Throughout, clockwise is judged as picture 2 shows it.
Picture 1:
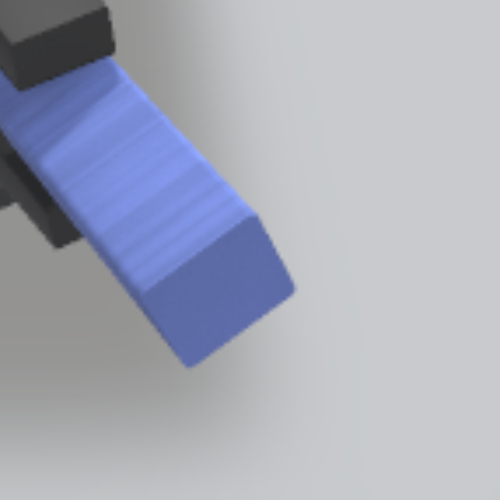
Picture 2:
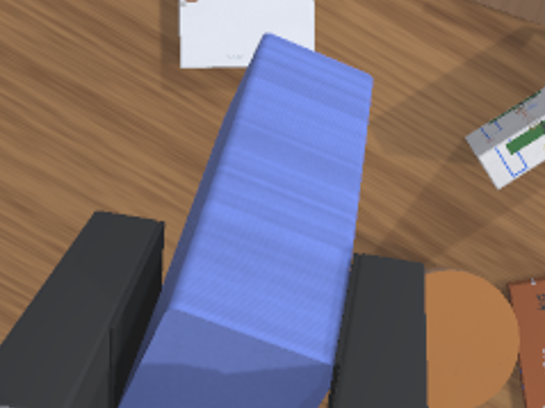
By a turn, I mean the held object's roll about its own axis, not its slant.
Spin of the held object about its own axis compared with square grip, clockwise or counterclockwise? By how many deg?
Clockwise, 17°
